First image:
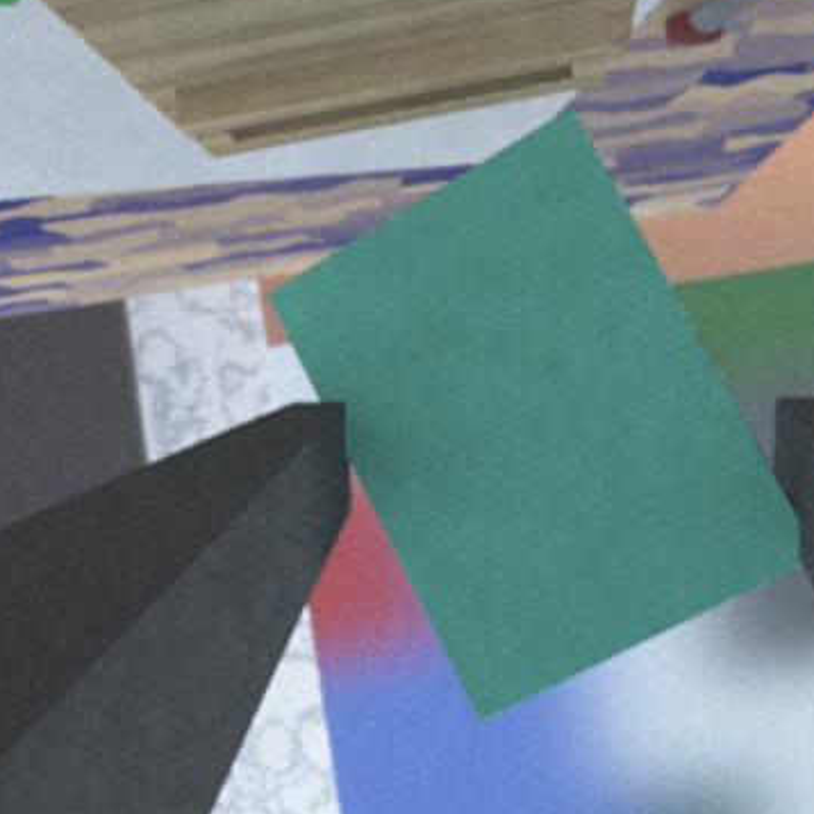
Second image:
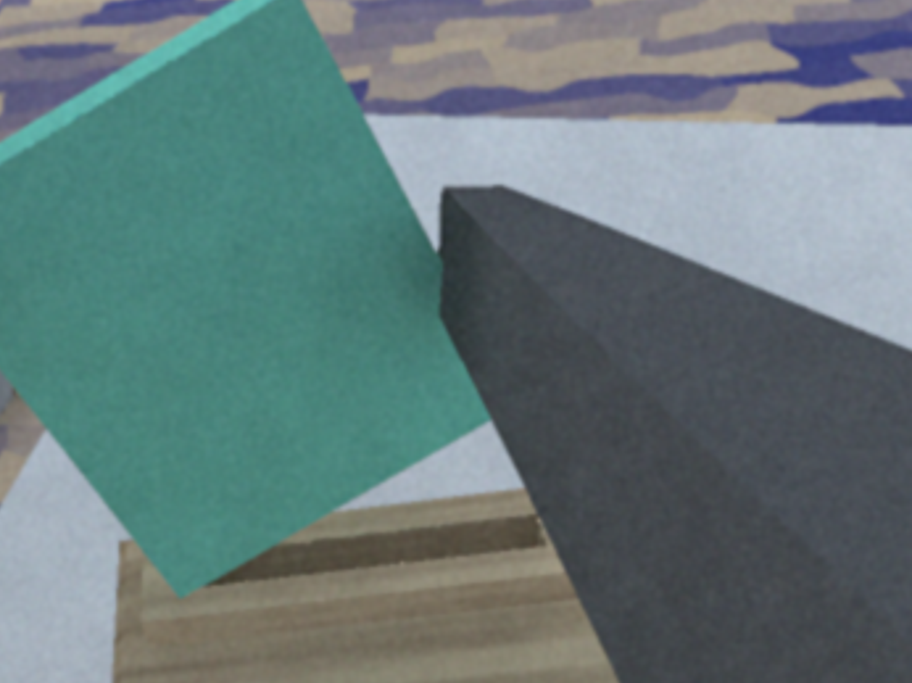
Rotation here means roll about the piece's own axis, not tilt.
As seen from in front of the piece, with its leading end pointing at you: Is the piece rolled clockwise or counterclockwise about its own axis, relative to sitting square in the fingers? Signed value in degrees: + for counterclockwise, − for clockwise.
-14
